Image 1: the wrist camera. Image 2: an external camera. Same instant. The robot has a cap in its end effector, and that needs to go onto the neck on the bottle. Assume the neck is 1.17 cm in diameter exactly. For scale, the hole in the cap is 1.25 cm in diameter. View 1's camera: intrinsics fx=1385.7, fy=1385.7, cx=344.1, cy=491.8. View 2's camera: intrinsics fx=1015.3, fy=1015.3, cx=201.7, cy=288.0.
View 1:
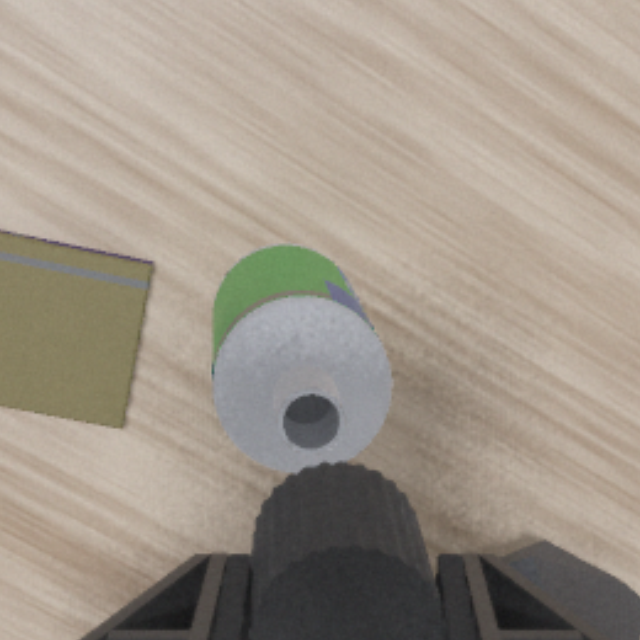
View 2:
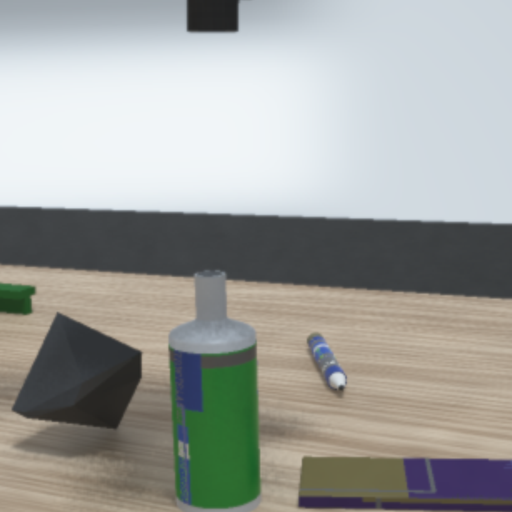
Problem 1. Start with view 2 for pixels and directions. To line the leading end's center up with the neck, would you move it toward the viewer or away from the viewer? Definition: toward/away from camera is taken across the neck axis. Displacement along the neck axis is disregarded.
away
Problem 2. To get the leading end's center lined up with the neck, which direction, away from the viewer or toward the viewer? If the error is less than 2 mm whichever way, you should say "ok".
away
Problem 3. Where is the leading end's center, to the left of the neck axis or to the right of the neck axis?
right
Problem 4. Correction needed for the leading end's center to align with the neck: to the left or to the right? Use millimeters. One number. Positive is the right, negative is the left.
-4.1
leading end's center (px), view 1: [336, 541]
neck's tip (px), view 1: [311, 421]
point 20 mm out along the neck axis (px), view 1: [320, 457]
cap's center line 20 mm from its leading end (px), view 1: [345, 618]
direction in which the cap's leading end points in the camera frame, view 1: [-0.05, -0.32, 0.95]
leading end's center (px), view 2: [212, 31]
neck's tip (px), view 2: [209, 273]
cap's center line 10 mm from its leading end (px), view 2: [212, 1]
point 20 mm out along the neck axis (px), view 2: [207, 220]
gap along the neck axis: 86.4 mm
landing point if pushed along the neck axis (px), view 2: [221, 279]
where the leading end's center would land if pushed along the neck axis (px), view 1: [292, 355]
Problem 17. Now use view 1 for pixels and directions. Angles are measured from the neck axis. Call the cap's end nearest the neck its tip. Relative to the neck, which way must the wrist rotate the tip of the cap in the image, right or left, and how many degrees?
Left, 2 degrees
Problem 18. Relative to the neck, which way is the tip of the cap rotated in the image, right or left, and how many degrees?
Right, 2 degrees
